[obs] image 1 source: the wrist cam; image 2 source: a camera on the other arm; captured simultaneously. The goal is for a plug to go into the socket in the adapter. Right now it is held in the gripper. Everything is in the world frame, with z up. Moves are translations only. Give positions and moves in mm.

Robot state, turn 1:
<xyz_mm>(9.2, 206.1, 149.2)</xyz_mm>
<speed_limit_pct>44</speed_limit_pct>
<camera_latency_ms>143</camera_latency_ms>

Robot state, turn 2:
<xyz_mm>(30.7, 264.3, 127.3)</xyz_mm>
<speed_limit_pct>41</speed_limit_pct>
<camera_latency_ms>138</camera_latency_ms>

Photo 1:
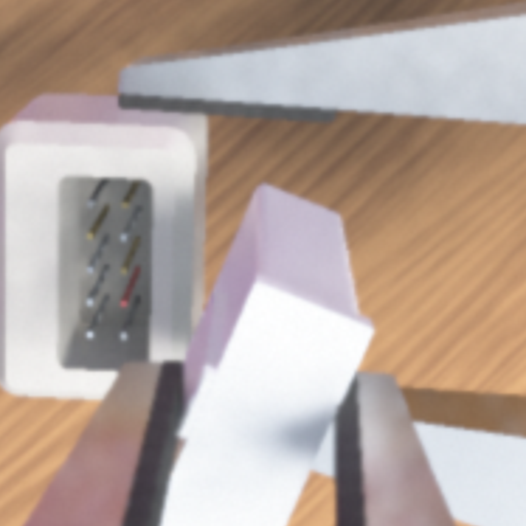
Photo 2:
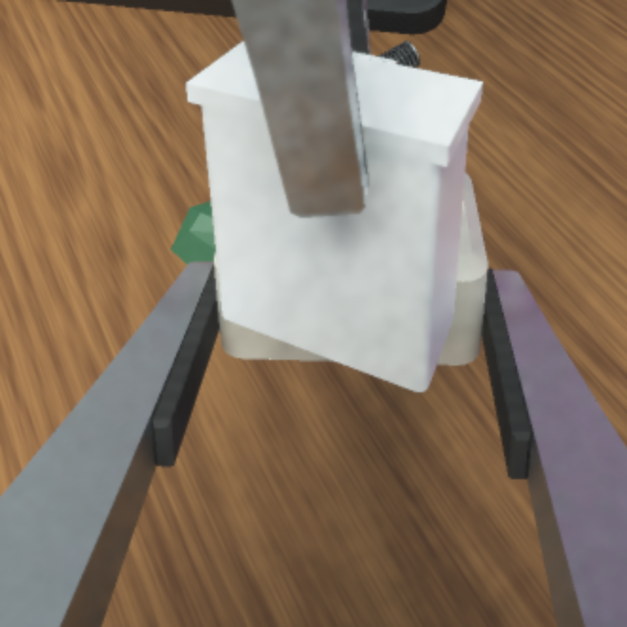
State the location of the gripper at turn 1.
(9.2, 206.1, 149.2)
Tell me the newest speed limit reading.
41%
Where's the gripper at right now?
(30.7, 264.3, 127.3)
